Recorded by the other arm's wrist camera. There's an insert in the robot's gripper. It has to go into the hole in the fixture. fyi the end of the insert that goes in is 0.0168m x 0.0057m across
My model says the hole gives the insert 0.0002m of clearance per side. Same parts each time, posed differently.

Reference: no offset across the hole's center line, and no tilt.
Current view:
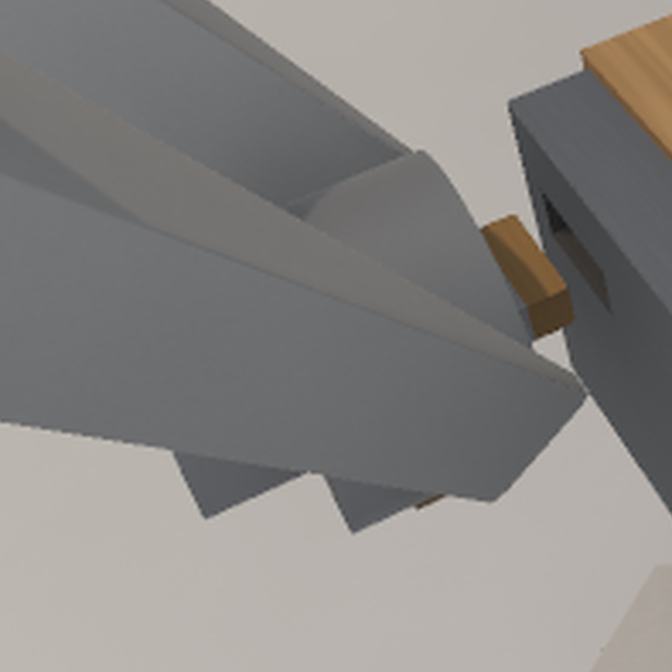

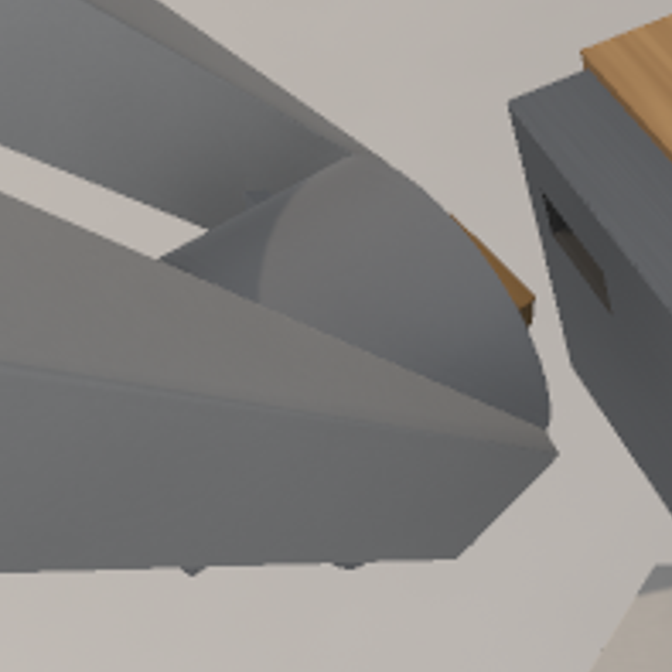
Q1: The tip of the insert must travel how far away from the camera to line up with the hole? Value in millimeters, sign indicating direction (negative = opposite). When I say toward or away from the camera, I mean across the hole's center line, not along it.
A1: 1.8
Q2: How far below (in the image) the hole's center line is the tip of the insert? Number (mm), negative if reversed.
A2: -2.5
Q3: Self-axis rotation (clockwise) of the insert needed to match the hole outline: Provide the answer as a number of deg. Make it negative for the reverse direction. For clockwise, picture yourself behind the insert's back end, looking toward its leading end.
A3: -17
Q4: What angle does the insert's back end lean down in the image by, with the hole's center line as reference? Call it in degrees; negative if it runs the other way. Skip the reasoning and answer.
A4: 8
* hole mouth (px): (576, 252)

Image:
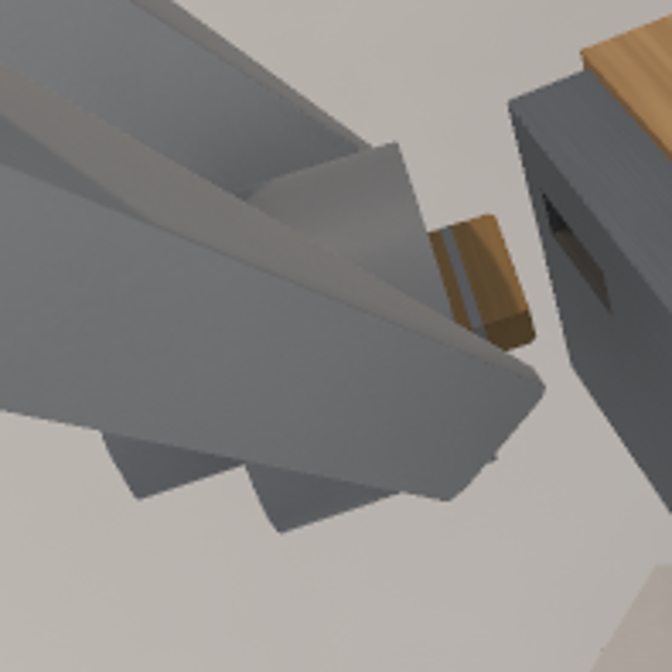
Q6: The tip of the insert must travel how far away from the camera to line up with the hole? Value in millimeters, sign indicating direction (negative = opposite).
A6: 5.7
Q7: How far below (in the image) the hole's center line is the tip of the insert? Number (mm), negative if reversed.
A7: -0.5
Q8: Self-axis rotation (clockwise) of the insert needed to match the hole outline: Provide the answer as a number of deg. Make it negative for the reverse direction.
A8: -7
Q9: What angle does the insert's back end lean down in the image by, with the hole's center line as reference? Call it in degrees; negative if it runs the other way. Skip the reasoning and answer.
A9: -6
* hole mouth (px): (576, 252)

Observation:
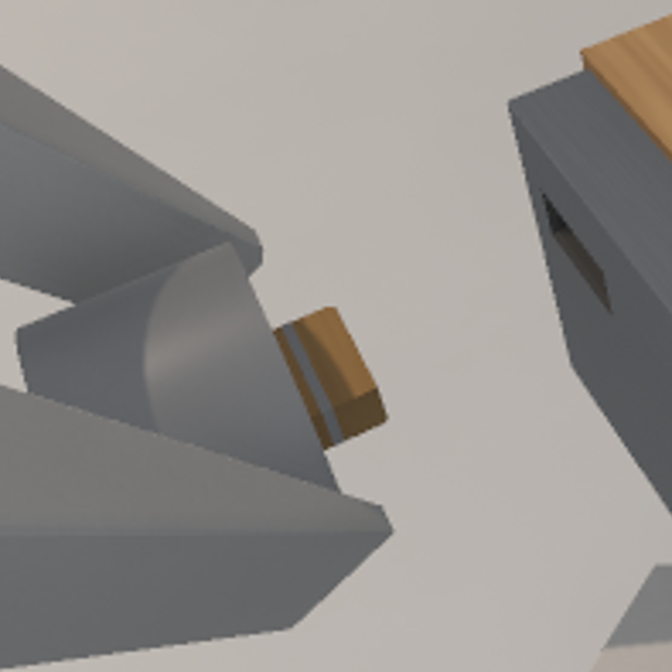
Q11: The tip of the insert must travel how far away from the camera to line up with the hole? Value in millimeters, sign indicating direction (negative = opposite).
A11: -1.4
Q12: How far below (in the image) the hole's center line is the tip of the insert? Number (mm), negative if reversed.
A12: 1.6
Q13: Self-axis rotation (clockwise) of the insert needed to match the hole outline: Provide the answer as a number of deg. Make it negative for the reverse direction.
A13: 0
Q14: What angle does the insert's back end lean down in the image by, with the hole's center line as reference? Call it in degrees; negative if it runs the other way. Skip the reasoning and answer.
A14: 0
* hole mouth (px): (576, 252)

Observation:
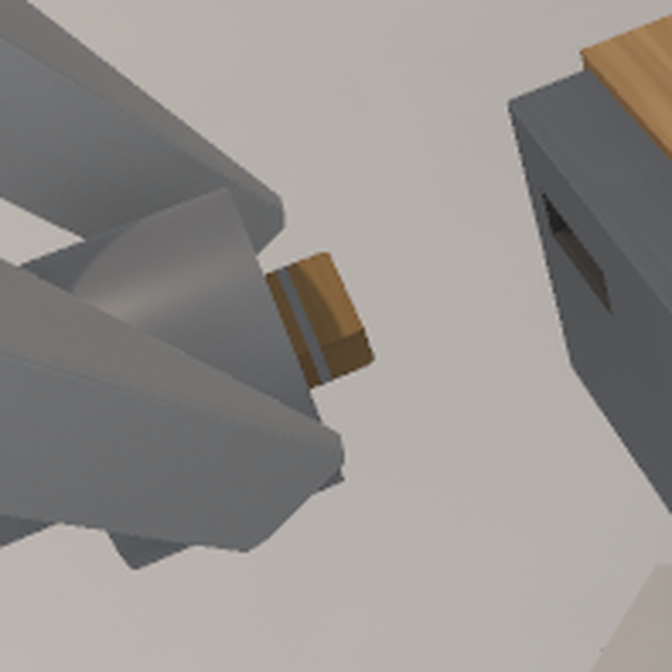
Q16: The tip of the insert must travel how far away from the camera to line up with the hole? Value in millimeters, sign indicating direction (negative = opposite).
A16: -7.9
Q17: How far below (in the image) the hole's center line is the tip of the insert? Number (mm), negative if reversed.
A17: -5.1
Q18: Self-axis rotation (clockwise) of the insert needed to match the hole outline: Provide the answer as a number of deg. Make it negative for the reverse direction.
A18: 0
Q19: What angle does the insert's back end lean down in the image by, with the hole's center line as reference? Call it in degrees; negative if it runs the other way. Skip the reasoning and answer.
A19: -1
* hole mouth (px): (576, 252)

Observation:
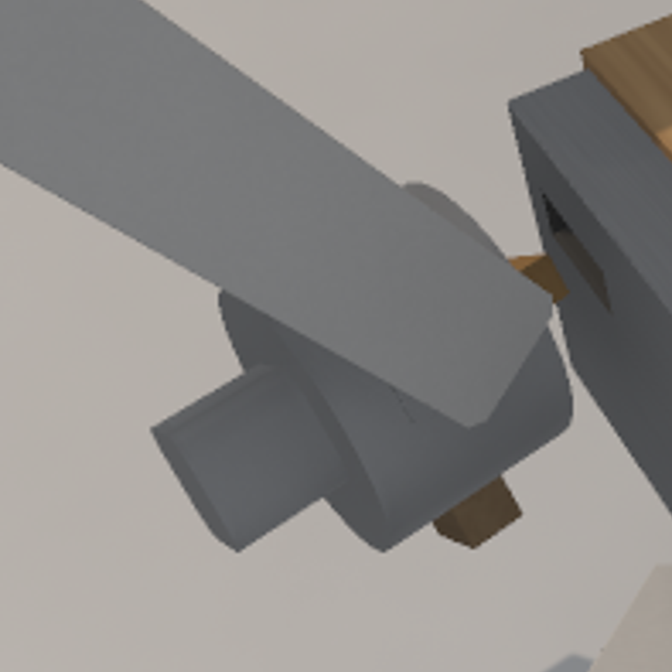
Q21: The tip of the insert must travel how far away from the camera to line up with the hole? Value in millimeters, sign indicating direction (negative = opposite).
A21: -3.6
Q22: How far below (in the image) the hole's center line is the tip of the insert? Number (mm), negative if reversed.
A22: 0.5
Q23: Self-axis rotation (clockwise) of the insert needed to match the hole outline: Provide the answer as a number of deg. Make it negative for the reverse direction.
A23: 34
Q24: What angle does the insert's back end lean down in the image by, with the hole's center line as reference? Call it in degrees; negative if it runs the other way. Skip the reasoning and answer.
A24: 8
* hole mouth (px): (576, 252)

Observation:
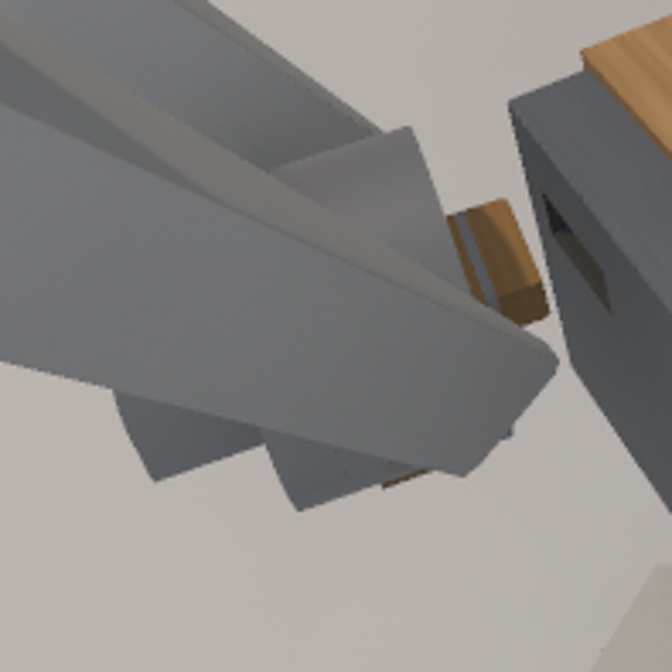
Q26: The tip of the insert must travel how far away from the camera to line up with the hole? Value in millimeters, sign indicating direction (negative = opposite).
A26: 5.8
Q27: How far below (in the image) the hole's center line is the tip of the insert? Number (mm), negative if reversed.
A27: -2.1
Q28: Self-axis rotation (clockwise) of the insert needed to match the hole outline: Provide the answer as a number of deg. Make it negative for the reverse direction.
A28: -1
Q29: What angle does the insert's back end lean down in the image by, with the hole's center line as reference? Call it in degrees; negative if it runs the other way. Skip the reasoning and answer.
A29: -5
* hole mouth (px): (576, 252)

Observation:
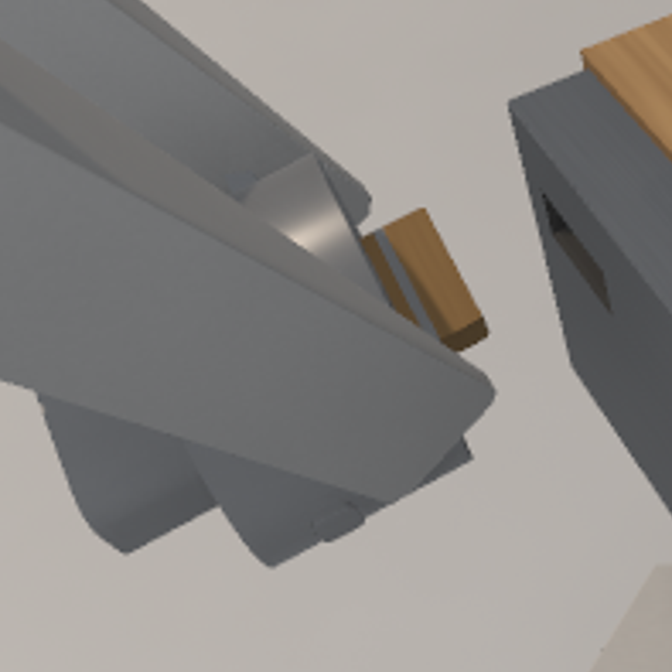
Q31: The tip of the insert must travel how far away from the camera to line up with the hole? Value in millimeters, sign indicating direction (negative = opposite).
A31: 3.6
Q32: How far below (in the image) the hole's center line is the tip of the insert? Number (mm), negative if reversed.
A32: -3.8
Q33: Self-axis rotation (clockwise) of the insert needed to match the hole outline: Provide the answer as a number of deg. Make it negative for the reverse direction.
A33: -22
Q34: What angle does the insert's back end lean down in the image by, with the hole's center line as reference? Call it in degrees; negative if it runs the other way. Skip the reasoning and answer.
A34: 4
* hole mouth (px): (576, 252)
